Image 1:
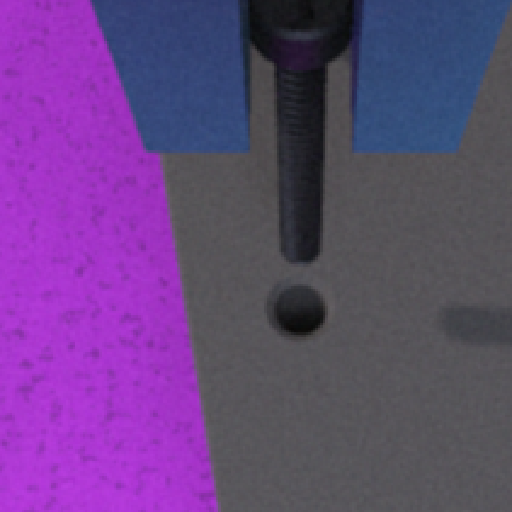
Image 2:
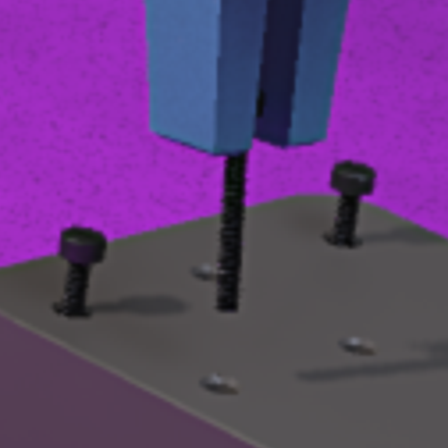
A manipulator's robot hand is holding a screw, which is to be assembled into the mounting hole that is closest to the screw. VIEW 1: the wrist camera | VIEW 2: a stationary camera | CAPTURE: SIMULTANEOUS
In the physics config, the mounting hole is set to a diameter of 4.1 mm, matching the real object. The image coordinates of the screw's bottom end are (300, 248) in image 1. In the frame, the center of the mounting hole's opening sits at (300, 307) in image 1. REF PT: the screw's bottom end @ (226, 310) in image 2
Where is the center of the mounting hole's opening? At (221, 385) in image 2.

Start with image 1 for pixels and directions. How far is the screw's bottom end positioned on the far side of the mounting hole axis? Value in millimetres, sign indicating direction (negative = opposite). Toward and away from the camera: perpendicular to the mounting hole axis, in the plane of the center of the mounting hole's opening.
+1.3
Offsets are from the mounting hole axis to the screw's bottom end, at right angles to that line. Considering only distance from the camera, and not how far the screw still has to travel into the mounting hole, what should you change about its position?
Move it closer to the camera
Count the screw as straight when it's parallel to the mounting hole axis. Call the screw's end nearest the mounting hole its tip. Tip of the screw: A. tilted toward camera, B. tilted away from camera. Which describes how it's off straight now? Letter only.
A
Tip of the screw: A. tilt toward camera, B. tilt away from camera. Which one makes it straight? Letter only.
B
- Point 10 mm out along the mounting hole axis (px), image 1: (299, 262)
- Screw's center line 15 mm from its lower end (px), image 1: (300, 122)
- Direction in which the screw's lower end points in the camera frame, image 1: [0.00, 0.33, 0.94]
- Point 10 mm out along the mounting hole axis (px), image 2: (234, 307)
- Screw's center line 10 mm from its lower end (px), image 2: (231, 227)
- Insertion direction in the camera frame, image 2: [-0.12, 0.93, 0.34]
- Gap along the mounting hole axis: 9.1 mm
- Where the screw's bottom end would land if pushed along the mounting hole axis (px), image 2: (215, 380)
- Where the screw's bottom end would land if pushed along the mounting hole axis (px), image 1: (301, 291)
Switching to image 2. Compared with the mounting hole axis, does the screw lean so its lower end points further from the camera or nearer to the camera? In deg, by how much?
6.9° nearer
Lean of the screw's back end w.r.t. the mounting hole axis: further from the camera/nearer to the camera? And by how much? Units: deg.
6.9° further
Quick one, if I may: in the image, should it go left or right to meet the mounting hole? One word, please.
right
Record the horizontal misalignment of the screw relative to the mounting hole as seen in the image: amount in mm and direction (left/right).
0.8 mm left
